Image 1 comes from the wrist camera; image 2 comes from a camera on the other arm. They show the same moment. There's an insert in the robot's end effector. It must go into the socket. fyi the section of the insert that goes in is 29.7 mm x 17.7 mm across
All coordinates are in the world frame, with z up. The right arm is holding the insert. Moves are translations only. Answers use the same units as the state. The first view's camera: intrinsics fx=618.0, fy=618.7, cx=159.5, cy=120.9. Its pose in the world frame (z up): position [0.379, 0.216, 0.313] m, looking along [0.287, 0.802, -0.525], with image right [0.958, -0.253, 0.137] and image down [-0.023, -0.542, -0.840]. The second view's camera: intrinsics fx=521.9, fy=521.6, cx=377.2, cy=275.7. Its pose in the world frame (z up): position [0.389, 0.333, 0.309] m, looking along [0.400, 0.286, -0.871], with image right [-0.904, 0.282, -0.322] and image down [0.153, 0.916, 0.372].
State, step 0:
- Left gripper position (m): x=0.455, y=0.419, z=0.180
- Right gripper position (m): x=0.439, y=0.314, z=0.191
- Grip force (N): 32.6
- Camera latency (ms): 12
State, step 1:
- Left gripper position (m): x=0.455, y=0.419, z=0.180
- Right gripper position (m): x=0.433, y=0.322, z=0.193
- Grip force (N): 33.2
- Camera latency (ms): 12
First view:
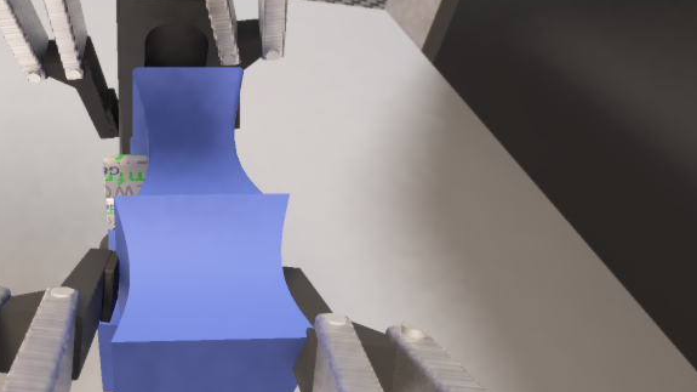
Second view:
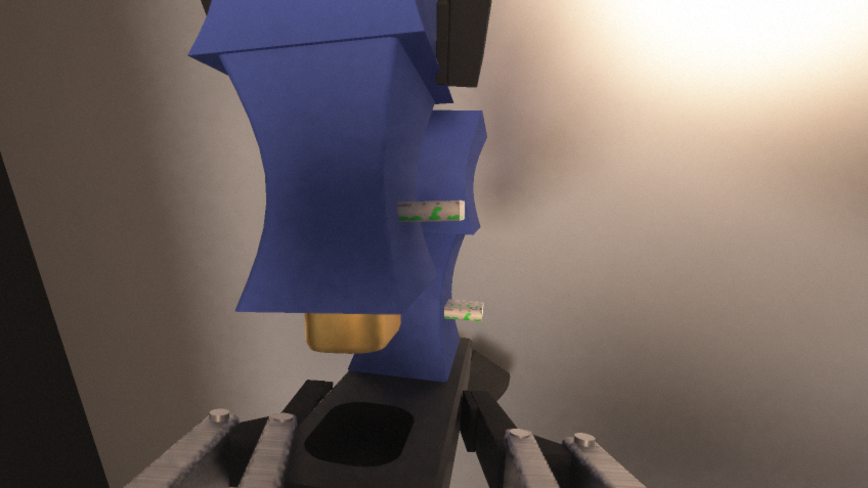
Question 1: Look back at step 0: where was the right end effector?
x=0.439, y=0.314, z=0.191

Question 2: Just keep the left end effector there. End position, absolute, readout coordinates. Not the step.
x=0.455, y=0.419, z=0.180

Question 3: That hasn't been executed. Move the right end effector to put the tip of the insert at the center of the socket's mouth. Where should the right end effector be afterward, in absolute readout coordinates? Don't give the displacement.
x=0.436, y=0.344, z=0.199
